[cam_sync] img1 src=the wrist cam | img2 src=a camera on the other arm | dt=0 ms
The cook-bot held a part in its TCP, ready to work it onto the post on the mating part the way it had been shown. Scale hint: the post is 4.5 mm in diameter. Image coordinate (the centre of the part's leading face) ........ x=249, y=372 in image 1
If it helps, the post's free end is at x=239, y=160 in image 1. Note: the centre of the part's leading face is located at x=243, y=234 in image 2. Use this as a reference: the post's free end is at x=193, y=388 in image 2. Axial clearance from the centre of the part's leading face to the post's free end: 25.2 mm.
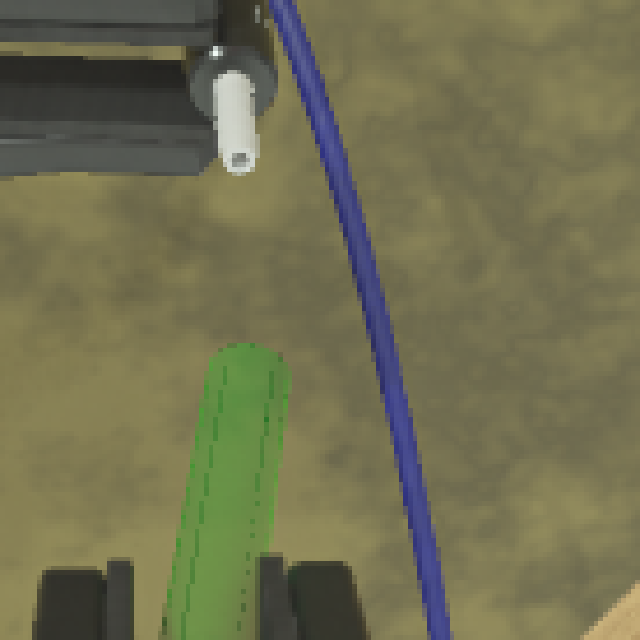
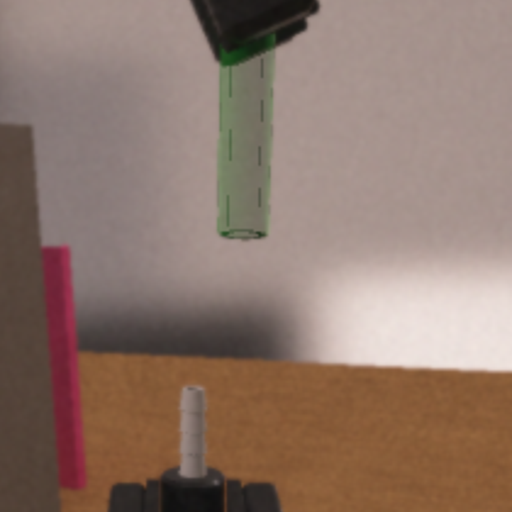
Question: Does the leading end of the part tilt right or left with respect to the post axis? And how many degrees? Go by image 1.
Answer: Right, 9°
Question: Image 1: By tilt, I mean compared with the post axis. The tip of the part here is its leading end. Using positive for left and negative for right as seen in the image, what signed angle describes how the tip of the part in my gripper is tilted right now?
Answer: -9°
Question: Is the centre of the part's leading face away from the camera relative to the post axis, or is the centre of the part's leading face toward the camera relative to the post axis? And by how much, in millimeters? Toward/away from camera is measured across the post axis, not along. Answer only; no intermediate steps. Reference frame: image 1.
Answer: Away, 8 mm
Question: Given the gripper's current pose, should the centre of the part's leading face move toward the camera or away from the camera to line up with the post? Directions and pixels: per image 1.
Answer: Toward
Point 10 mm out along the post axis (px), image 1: x=245, y=216
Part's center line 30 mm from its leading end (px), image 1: x=213, y=612
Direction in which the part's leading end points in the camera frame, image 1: [0.13, -0.59, 0.80]
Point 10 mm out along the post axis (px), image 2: x=193, y=328
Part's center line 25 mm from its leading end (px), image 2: x=246, y=74
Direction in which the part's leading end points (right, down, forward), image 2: [0.00, 0.97, 0.26]
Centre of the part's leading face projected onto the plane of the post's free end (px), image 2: x=241, y=389
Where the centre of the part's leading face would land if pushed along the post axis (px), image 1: x=235, y=218
